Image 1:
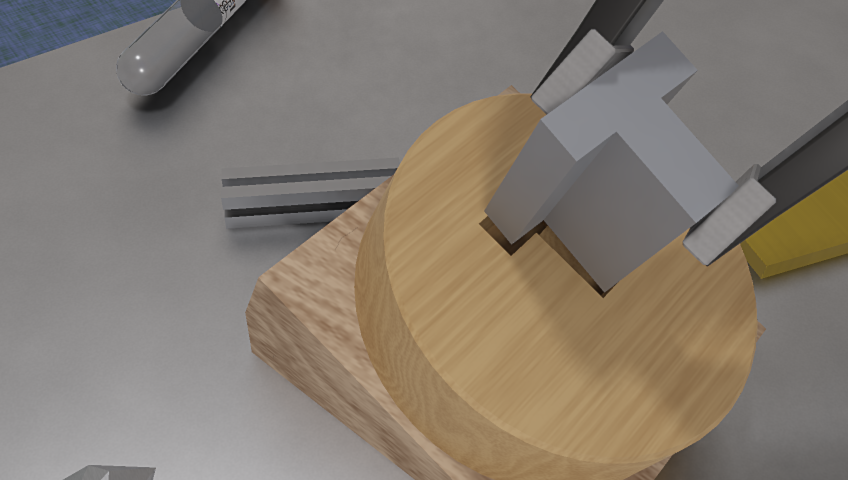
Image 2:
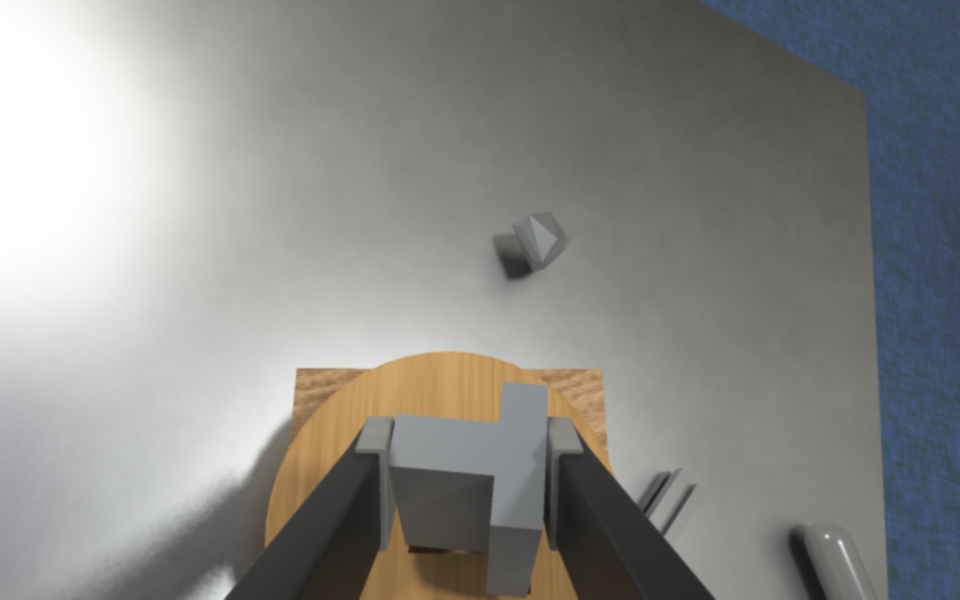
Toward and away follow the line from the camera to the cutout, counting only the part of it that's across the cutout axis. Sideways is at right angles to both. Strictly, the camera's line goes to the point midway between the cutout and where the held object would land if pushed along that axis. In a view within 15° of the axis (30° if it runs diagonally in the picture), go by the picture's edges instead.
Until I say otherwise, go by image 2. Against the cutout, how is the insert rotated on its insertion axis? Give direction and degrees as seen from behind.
Clockwise 6°

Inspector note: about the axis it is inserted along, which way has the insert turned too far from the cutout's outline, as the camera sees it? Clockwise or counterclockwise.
clockwise

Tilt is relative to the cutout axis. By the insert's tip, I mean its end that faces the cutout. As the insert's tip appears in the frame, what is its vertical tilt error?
Tip tilted down

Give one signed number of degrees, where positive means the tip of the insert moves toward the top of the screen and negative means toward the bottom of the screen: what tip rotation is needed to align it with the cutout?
15
